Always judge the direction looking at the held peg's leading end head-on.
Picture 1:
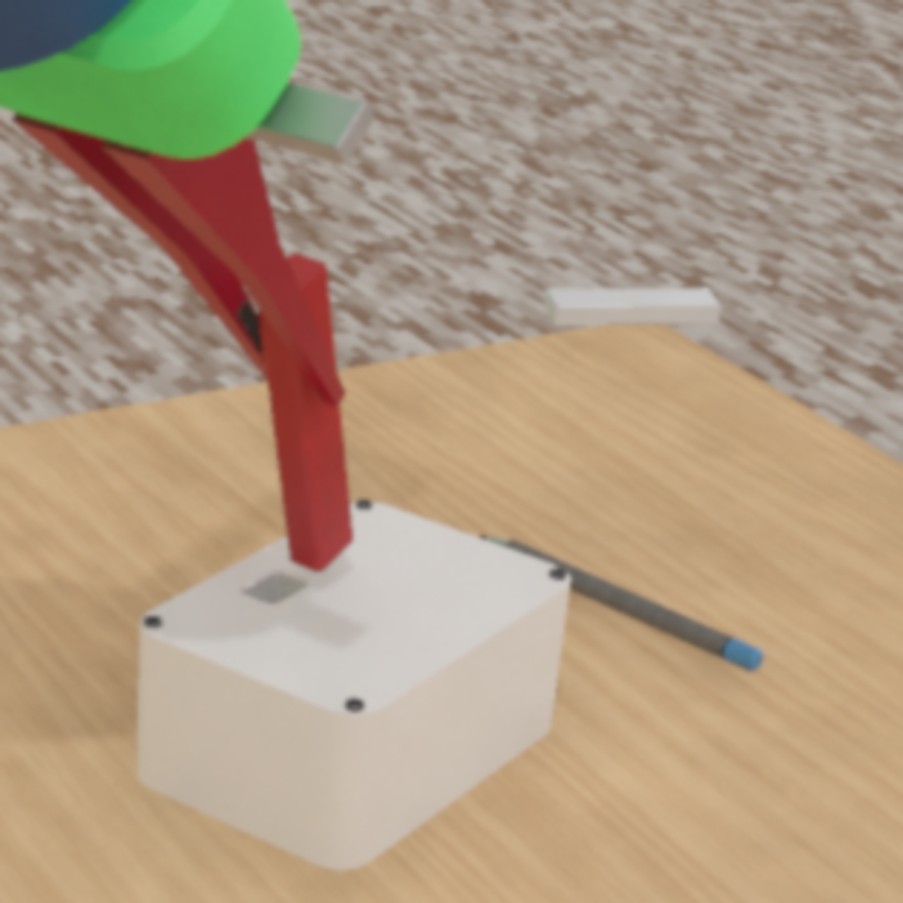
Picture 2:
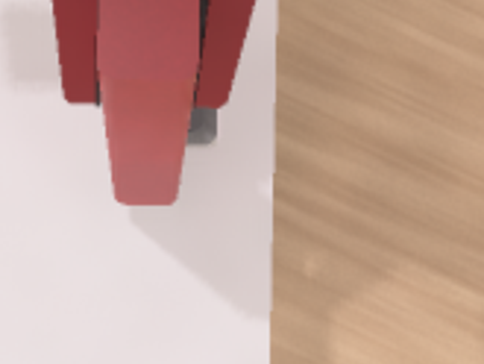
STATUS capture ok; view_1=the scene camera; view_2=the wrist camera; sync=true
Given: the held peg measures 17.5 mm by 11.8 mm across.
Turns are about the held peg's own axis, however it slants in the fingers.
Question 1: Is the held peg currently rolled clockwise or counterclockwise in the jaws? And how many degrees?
0°
